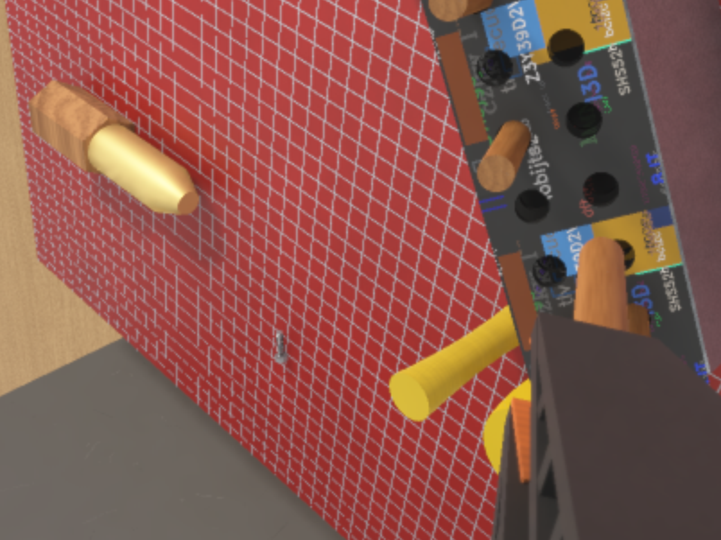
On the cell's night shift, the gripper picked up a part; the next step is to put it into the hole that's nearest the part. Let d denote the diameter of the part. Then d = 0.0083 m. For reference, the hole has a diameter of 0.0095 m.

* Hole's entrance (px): x=601, y=189
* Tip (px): x=601, y=258
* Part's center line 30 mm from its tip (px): x=600, y=315
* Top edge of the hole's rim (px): x=601, y=171
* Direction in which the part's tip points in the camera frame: [0.13, -0.32, 0.94]
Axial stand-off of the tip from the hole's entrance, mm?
Hard to tell when looking along the axis: probably 73 to 99 mm. A look from the side would help.
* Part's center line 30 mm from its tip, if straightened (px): x=600, y=314
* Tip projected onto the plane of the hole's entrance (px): x=602, y=171
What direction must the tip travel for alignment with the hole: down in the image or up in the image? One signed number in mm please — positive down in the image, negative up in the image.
5
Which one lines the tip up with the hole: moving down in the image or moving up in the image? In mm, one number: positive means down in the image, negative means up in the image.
5
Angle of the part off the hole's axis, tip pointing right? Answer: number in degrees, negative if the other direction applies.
0
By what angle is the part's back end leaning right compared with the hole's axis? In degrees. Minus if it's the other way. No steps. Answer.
0
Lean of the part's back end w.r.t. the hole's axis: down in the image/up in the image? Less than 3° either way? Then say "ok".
ok
